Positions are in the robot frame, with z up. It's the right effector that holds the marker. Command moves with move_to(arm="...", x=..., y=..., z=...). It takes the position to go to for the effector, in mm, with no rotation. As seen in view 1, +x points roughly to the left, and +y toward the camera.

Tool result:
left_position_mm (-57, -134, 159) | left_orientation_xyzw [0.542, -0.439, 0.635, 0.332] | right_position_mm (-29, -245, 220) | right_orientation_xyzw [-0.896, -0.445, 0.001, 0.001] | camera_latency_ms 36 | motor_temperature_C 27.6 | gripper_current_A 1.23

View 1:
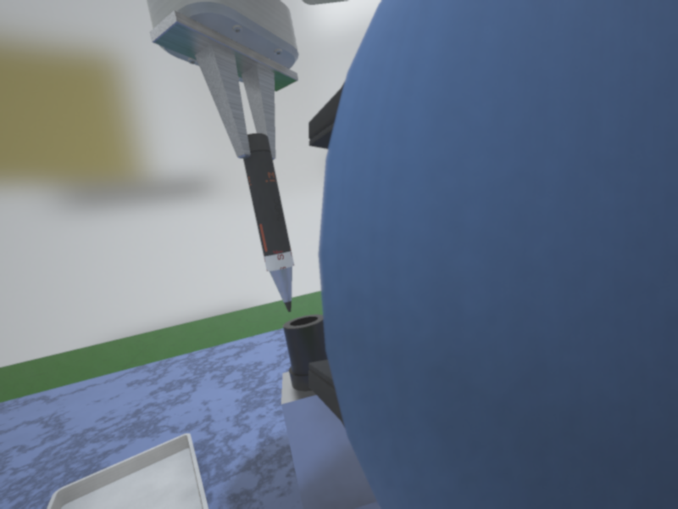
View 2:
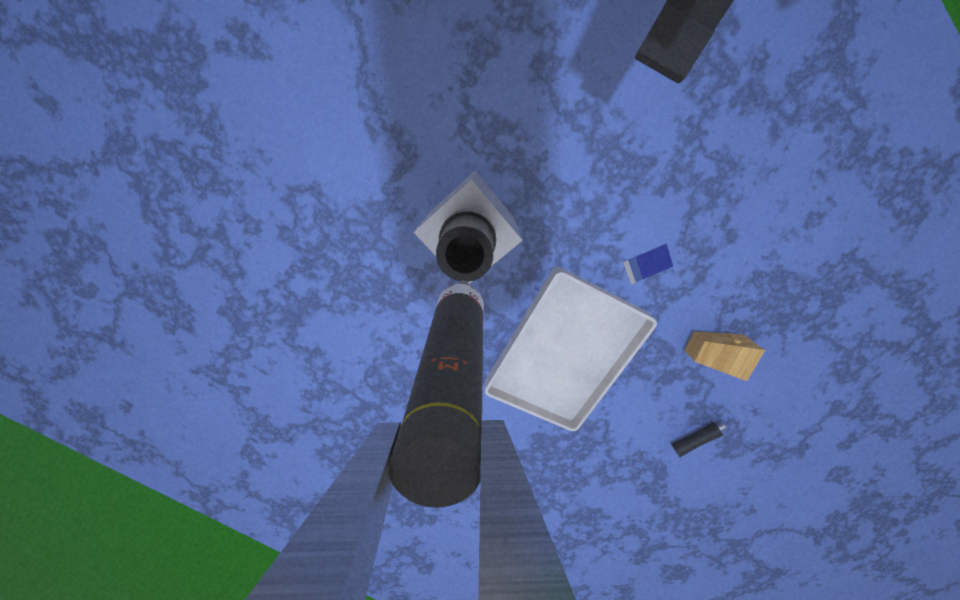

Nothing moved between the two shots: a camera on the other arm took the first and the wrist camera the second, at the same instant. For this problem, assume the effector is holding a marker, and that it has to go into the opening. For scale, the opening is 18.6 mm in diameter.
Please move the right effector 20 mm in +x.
move_to(arm="right", x=-9, y=-245, z=220)

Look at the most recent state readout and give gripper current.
1.23 A
